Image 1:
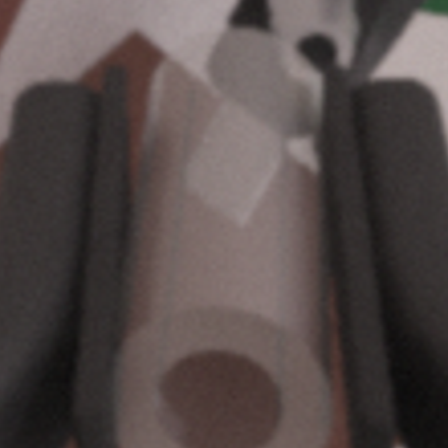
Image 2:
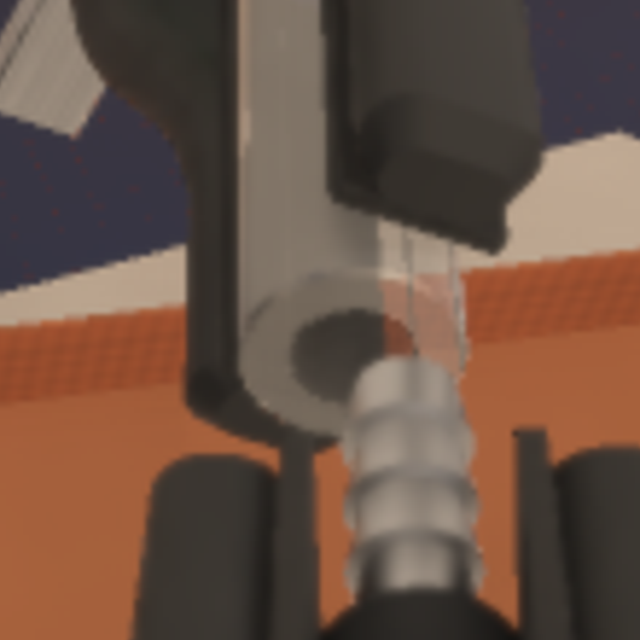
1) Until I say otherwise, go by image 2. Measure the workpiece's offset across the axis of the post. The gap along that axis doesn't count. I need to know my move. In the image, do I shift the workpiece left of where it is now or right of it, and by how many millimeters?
Right of it, 3 mm
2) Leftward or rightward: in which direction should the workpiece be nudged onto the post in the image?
Rightward
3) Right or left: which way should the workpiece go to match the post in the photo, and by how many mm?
Right, 3 mm
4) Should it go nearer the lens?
Yes
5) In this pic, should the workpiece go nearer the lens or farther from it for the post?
Nearer
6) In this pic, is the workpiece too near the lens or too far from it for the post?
Too far
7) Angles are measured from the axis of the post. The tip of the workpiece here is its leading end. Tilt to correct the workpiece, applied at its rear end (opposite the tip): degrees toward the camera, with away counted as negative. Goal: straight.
3°
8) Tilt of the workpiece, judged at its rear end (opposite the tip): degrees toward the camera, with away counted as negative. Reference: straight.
-3°
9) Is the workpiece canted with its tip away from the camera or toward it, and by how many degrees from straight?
Tip toward the camera, 3°
